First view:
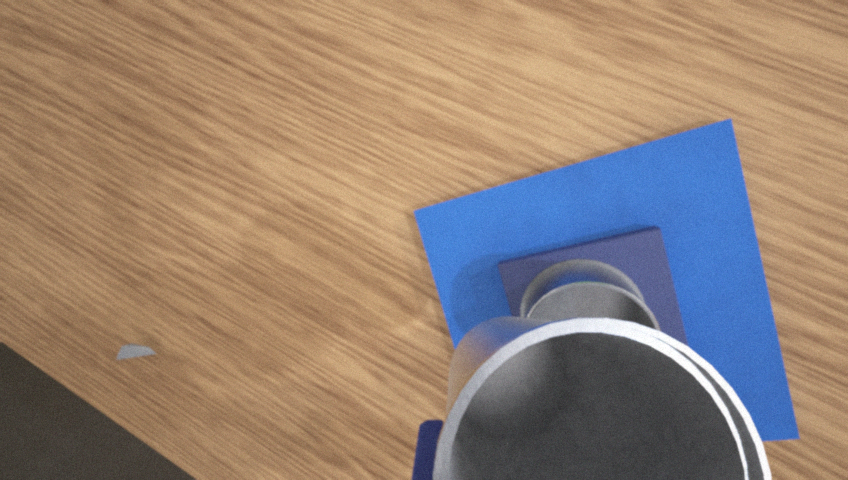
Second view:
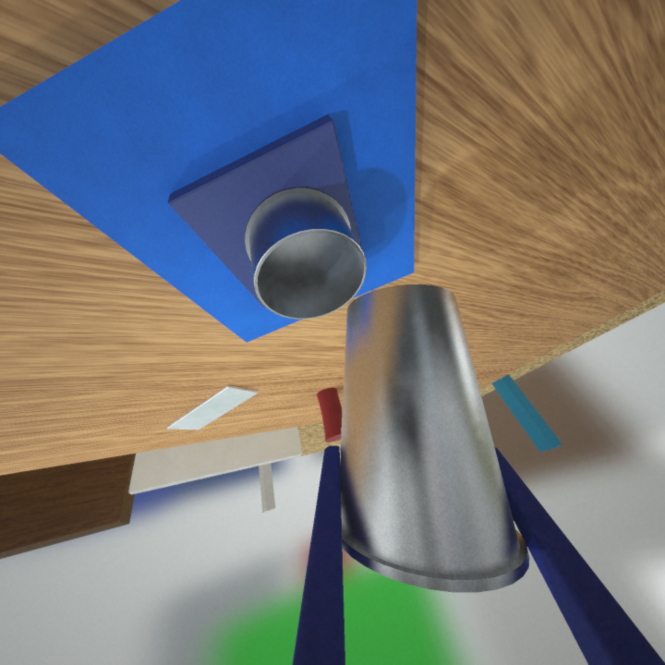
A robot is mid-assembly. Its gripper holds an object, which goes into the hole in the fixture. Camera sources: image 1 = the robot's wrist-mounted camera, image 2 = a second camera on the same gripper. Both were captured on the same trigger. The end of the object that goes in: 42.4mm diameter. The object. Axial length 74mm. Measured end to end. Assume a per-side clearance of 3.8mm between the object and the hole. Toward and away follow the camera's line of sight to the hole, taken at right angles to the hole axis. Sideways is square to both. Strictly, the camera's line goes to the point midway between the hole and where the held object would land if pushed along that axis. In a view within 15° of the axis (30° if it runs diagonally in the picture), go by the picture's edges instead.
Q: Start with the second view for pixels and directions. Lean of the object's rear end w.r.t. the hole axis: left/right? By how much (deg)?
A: Left, 20°

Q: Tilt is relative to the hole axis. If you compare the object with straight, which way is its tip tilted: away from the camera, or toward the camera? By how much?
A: Toward the camera, 12 degrees

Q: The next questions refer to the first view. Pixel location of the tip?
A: (508, 377)

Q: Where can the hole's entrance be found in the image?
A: (589, 345)

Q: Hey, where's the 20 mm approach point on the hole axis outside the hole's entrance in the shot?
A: (596, 370)

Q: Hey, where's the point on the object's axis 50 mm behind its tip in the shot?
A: (554, 433)

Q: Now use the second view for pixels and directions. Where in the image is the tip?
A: (398, 310)

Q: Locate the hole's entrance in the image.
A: (313, 283)

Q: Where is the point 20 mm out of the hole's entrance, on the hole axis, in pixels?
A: (323, 314)

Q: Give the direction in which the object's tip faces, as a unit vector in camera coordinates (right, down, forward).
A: [0.00, -0.95, 0.31]

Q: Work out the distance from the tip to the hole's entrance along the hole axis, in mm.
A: 28 mm

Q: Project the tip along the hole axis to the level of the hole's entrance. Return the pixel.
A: (373, 267)

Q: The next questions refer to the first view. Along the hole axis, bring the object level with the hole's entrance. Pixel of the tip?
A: (513, 342)
